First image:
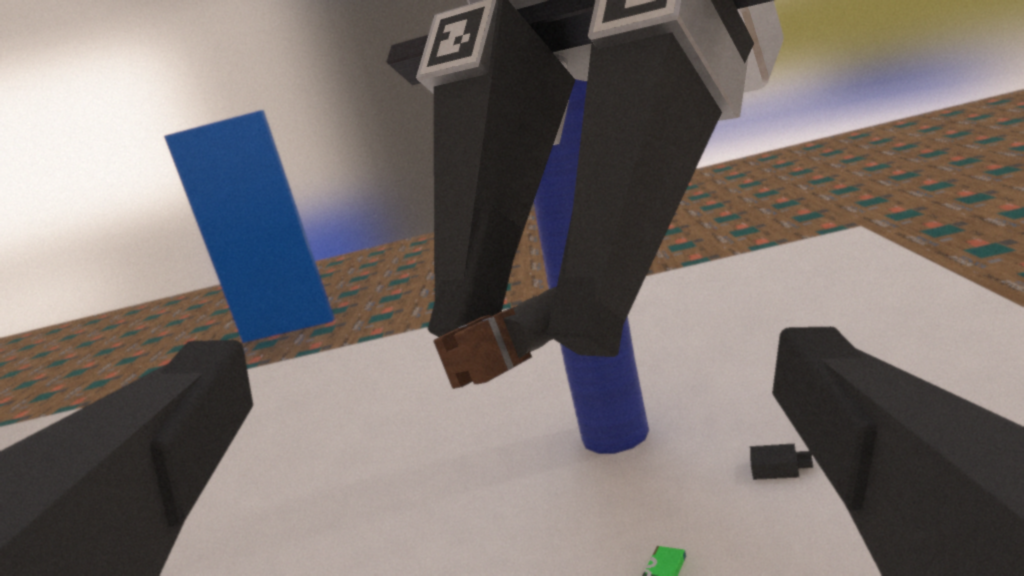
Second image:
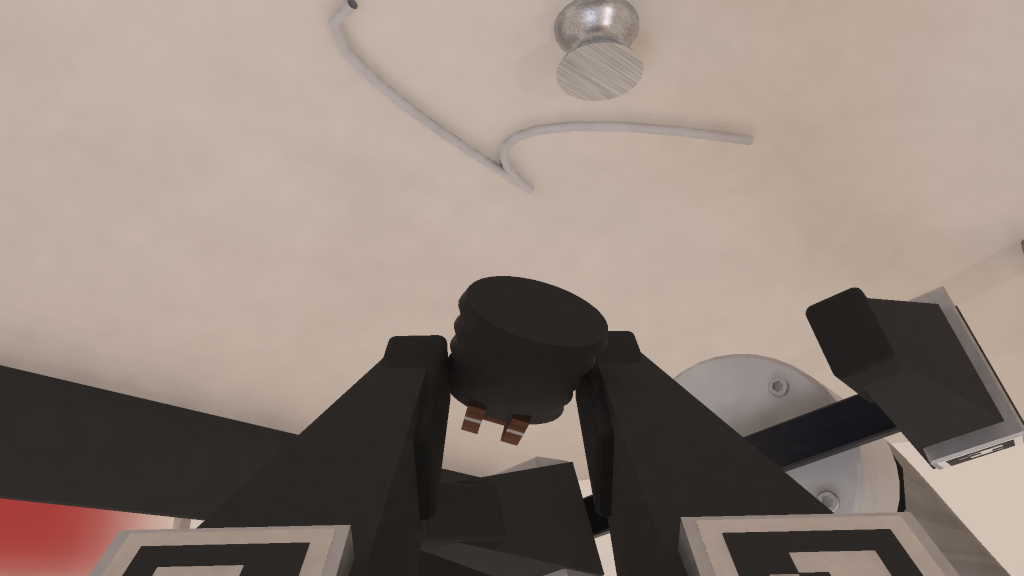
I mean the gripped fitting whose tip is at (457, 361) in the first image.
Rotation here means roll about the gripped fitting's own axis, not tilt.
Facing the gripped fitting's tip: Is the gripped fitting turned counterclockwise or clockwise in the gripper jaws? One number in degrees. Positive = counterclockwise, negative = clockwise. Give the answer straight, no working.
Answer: 15
